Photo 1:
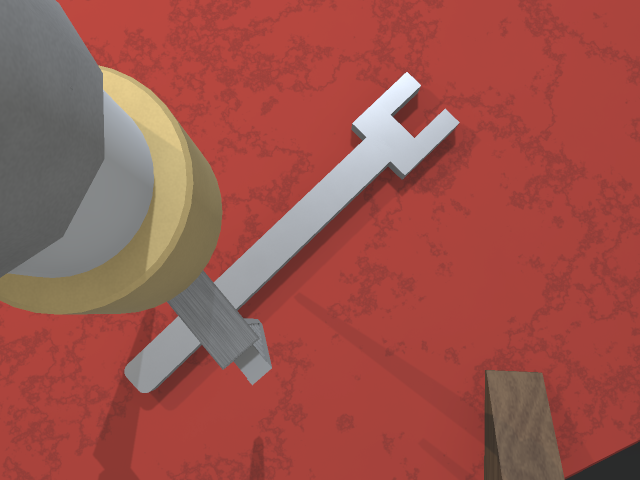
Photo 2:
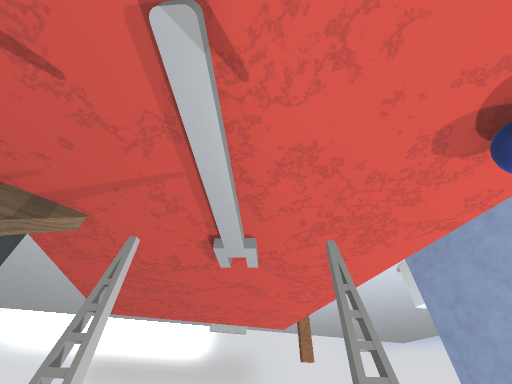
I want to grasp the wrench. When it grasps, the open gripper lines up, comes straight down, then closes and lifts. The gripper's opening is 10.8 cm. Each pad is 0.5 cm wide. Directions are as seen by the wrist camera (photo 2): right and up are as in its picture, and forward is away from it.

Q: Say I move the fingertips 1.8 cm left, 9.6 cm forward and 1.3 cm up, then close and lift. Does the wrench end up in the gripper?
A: Yes

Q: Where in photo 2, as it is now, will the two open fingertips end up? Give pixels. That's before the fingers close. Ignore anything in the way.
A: (169, 206) and (277, 208)

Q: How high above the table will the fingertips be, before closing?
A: 0.9 cm

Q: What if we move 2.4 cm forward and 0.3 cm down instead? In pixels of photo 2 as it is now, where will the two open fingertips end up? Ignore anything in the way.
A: (156, 235) and (315, 239)

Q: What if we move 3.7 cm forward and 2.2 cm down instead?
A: (164, 257) and (310, 261)

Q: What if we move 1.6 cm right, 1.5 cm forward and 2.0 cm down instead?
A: (175, 265) and (343, 268)

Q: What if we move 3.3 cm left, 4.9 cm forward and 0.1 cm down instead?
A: (128, 227) and (264, 230)
